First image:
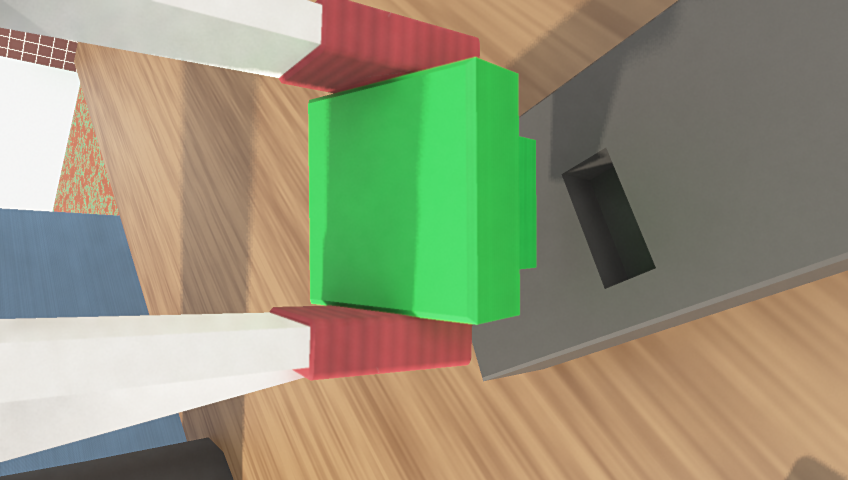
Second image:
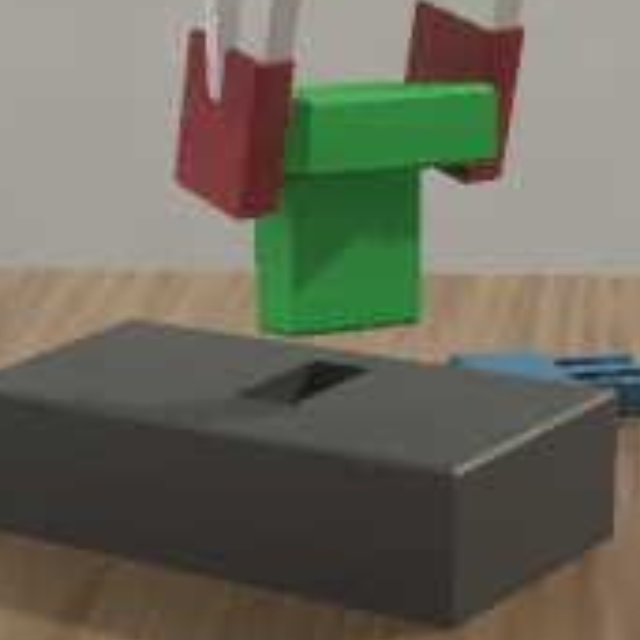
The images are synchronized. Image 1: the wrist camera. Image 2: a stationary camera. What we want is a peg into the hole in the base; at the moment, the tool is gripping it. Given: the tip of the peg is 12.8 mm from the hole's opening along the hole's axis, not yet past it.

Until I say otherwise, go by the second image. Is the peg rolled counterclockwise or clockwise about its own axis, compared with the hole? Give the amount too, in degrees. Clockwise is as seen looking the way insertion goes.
clockwise, 24°
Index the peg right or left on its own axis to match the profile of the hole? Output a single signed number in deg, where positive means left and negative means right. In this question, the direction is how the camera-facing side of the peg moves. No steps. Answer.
-24
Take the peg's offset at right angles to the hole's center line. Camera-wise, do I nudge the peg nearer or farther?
farther
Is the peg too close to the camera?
Yes.
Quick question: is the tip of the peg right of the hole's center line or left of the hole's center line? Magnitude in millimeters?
right, 5.8 mm
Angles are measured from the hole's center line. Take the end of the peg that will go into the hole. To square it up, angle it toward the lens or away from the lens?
Away from the lens
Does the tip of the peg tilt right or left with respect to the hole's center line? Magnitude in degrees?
right, 1°
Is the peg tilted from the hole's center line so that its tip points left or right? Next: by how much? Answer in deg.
right, 1°
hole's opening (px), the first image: [605, 217]
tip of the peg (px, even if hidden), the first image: [516, 205]
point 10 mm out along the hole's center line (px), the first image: [579, 214]
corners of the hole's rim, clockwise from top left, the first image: [561, 174], [606, 147], [656, 268], [604, 289]
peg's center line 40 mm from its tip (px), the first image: [379, 196]
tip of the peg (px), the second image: [338, 328]
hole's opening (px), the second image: [303, 382]
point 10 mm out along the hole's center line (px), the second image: [303, 326]
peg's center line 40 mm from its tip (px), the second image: [336, 91]
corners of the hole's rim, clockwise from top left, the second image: [231, 395], [313, 360], [372, 369], [291, 405]
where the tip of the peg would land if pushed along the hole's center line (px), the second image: [338, 401]
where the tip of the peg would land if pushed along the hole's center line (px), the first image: [551, 209]
